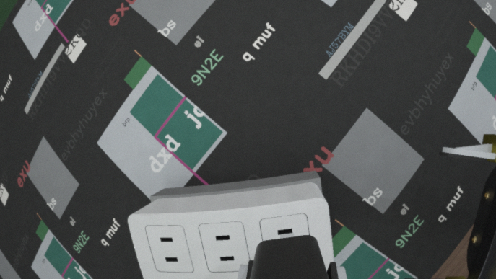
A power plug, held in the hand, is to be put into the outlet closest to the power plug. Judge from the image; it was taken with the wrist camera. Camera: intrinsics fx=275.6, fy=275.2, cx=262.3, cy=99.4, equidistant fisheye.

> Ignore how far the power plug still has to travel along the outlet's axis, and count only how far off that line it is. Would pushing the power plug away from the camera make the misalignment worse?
No
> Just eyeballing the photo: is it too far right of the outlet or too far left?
It's too far right.
